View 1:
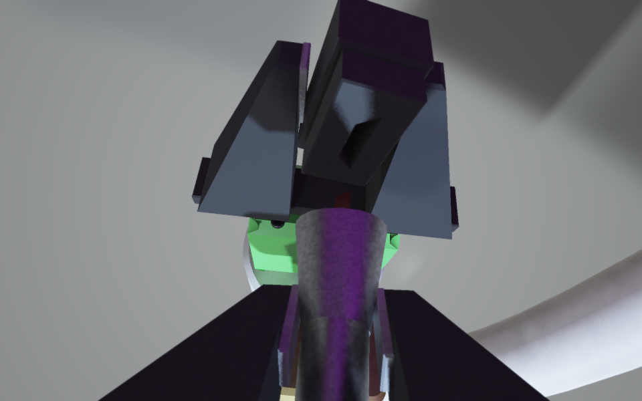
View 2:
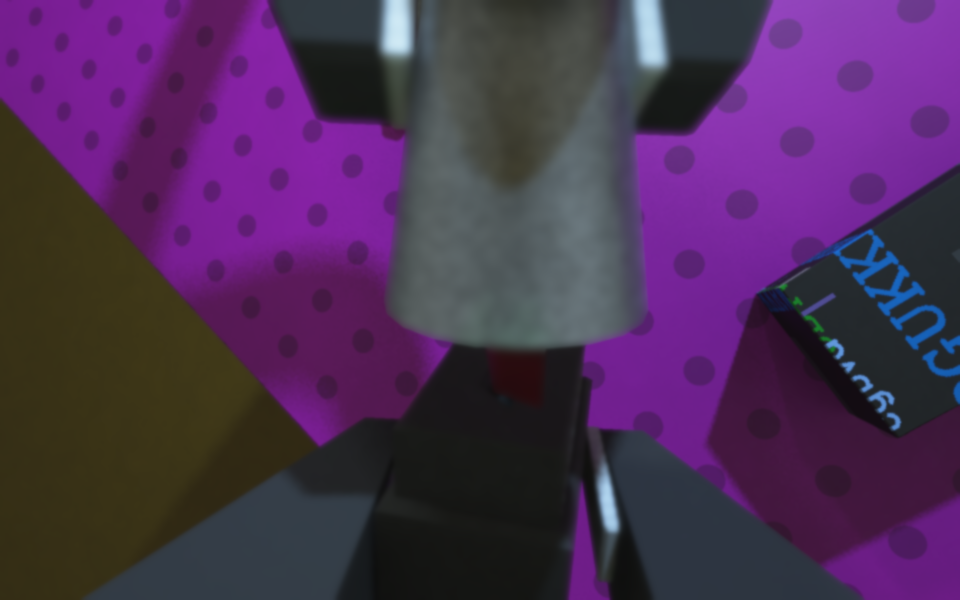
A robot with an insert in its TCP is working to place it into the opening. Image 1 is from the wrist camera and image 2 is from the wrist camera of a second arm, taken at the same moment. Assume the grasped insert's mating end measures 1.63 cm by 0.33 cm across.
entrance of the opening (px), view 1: (355, 143)
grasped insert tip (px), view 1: (342, 208)
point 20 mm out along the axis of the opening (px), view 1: (353, 228)
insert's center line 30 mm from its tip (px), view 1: (334, 343)
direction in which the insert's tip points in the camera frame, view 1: [0.07, -0.85, 0.52]
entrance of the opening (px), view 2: (508, 366)
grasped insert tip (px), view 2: (507, 362)
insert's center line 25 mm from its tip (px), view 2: (517, 51)
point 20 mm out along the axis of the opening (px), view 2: (517, 194)
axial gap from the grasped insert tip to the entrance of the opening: 8 mm
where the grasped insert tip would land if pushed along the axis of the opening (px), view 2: (503, 438)
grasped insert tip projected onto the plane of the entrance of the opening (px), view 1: (343, 181)

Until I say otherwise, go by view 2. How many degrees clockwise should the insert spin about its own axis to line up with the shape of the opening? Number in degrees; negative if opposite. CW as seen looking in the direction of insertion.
18

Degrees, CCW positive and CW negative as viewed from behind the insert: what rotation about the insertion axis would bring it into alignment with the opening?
-18°

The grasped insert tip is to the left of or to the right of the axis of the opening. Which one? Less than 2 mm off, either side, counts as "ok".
ok

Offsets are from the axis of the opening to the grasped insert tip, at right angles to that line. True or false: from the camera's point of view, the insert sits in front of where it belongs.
True

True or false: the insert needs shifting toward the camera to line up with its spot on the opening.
False

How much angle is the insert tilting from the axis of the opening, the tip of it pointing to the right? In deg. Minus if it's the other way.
1

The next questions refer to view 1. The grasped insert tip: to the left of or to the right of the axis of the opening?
left
